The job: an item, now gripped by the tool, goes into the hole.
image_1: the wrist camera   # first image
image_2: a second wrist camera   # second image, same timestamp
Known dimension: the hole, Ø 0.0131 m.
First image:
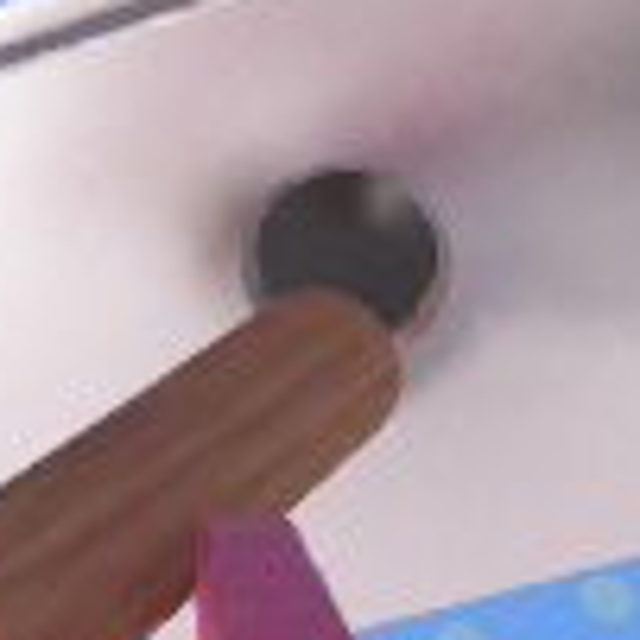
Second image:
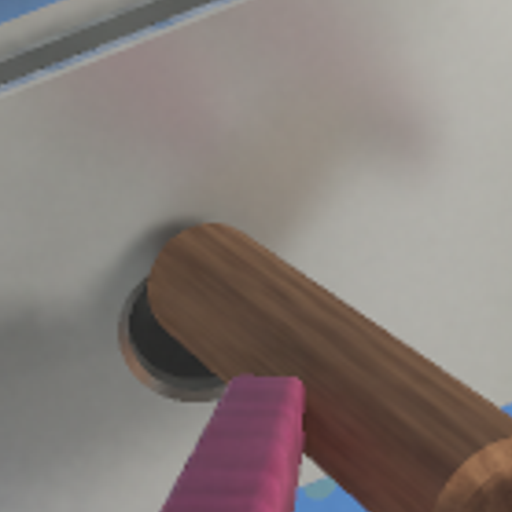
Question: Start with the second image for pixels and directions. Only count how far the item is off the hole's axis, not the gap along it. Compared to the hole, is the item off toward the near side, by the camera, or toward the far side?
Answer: Toward the near side, 6 mm.

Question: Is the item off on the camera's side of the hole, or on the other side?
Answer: the camera's side

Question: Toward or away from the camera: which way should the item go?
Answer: Away from the camera

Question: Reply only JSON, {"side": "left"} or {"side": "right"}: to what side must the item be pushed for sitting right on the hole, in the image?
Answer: {"side": "left"}

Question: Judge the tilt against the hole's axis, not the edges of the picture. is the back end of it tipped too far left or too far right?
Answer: right
